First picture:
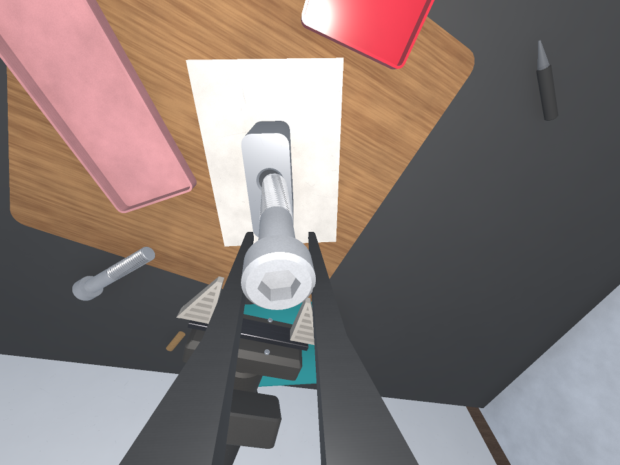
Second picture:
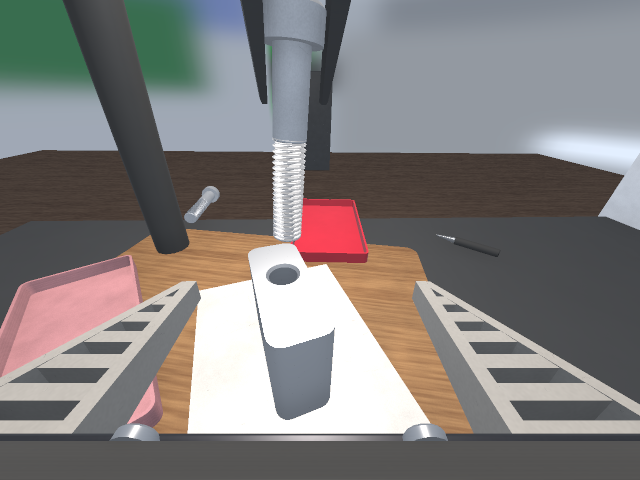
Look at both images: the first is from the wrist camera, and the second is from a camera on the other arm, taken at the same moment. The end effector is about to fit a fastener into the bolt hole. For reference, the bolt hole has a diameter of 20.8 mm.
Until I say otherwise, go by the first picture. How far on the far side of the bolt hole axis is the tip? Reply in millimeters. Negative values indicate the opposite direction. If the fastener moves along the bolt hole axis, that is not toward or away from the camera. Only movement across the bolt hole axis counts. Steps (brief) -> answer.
The first picture: tip at [274, 184], bolt hole at [270, 181]
The second picture: tip at [287, 235], bolt hole at [283, 273]
Let g be the gap along the axis, d the offset away from the first picture's camera, and s the offset to the right in the first picture
s ≈ 4.0 mm
In the first picture it looks 1.8 mm out along the axis: 0.34 g + 0.94 d - 0.02 s = 1.8
In the second picture it looks 26.2 mm out along the axis: 0.79 g - 0.62 d - 0.05 s = 26.2
Solving: g = 27.3 mm, d = -7.9 mm
So: -7.9
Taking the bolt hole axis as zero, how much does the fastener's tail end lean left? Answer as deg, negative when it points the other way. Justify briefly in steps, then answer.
Tip at [274, 184]
50 mm back along its center line: [275, 211]
If it were straight, that would be at [269, 211]
The difference has a component of 5.8 px right
At about 1.58 px/mm, that's 5.8 / 1.58 = 3.7 mm
Its tail end leans asin(3.7 / 50) = 4° that way, so its tip points left
So: -4
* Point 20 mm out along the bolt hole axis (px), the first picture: [268, 189]
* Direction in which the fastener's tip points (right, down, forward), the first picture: [-0.13, -0.50, 0.86]
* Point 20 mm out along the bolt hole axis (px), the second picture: [281, 250]
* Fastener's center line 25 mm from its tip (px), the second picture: [288, 201]
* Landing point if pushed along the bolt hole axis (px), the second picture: [289, 267]
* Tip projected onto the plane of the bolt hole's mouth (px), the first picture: [276, 174]
